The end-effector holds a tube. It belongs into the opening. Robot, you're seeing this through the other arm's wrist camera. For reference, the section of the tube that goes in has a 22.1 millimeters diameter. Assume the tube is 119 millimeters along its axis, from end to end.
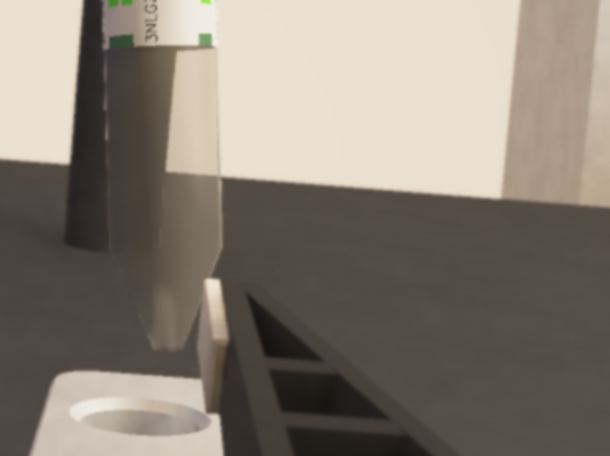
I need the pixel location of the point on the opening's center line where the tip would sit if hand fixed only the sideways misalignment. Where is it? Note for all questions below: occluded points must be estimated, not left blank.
[145, 348]
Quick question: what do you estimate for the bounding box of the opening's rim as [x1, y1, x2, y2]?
[79, 400, 200, 433]
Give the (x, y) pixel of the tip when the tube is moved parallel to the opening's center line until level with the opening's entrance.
[163, 415]
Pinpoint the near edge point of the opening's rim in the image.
[138, 432]
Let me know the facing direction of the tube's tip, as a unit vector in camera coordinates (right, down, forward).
[0.03, 1.00, 0.03]
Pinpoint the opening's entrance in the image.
[140, 415]
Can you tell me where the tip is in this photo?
[168, 349]
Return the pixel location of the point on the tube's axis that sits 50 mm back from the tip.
[161, 94]
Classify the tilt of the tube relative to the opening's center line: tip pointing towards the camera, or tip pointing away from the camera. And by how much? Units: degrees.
Towards, 4°
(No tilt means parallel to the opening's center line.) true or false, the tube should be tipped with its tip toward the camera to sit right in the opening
false
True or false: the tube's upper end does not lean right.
true
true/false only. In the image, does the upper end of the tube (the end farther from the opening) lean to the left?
true
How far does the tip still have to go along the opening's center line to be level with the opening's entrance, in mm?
13.4 mm
